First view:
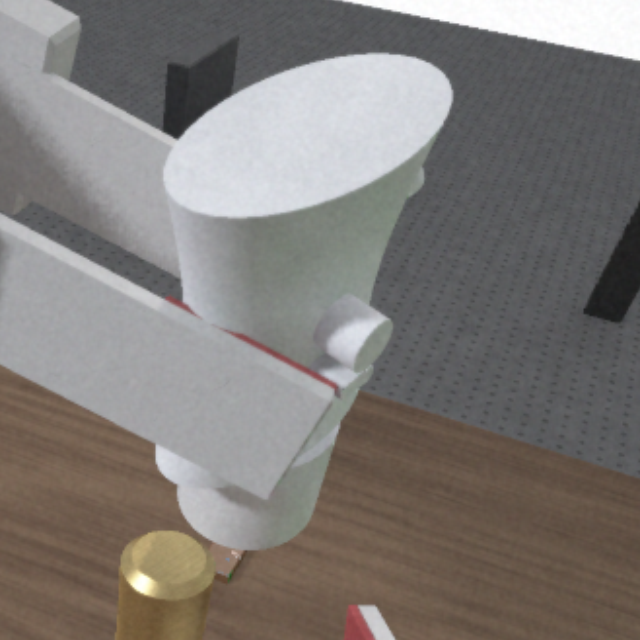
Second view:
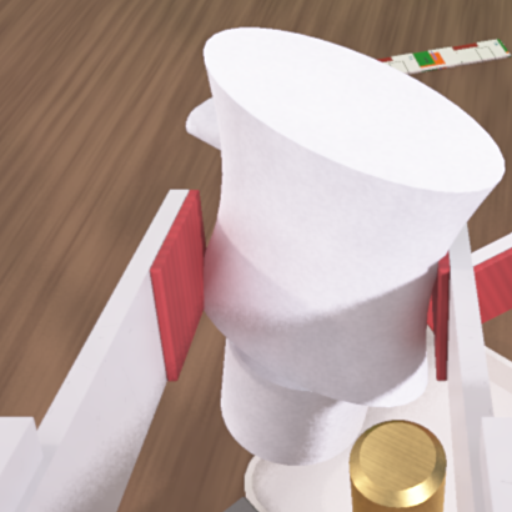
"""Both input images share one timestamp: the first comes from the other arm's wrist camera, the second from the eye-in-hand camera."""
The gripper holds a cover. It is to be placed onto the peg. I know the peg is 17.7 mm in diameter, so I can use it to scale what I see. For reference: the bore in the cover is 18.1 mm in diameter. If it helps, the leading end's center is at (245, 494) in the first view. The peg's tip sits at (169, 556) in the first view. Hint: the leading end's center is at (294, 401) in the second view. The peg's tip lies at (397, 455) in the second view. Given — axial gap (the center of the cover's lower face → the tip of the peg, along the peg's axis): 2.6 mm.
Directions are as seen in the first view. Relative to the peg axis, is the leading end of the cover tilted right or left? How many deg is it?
1.4 deg right
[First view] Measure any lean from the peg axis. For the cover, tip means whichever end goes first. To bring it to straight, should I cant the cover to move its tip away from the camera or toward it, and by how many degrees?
Tip toward the camera, 10.9°
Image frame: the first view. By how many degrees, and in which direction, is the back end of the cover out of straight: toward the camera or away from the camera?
10.9°, toward the camera
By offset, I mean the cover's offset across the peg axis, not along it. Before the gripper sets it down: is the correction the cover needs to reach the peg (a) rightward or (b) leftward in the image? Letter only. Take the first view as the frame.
b
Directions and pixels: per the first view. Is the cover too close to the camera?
No.
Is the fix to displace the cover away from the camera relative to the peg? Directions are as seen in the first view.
No
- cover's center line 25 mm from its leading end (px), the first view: (263, 398)
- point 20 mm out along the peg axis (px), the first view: (179, 469)
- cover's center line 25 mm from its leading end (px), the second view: (310, 315)
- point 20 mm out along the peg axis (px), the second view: (397, 389)
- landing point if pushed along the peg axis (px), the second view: (295, 409)
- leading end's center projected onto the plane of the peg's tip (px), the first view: (243, 504)
